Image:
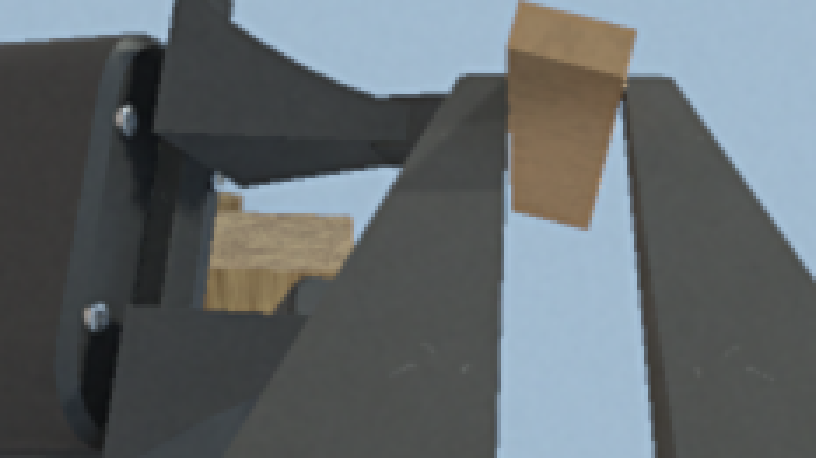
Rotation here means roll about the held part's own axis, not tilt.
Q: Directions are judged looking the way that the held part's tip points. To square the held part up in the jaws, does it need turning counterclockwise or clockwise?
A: Counterclockwise
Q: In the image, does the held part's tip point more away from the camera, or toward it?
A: Away
